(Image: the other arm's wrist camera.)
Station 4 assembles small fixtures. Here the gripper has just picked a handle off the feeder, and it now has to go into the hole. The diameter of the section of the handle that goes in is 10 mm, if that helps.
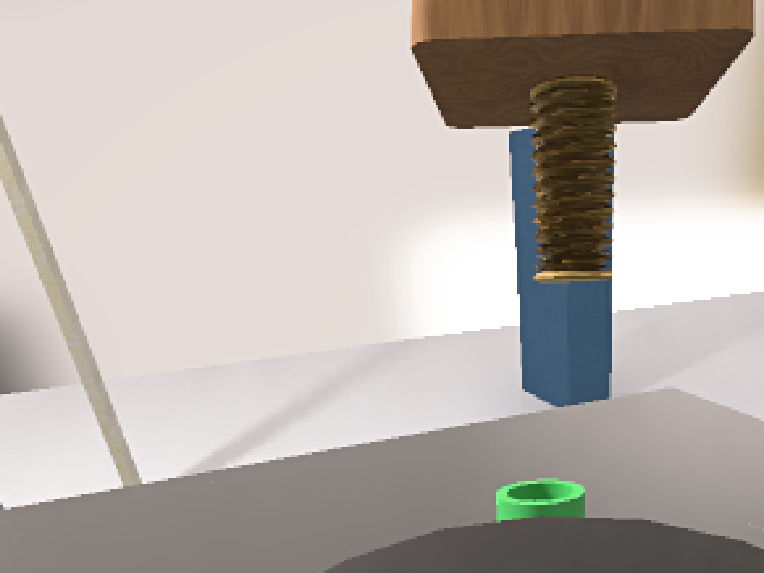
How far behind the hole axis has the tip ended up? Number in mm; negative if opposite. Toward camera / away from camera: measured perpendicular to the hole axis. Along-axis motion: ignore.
-9
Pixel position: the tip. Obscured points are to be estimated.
[573, 280]
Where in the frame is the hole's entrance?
[540, 491]
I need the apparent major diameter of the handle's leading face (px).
78
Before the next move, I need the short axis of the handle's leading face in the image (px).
4
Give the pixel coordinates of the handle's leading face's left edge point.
[534, 281]
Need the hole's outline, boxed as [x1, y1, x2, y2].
[506, 482, 574, 501]
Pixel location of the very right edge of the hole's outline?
[574, 490]
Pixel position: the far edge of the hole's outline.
[540, 482]
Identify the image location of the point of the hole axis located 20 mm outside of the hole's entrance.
[534, 352]
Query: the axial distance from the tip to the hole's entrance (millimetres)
29
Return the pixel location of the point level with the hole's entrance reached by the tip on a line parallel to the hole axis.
[577, 507]
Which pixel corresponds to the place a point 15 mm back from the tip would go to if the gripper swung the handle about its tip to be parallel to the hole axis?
[570, 131]
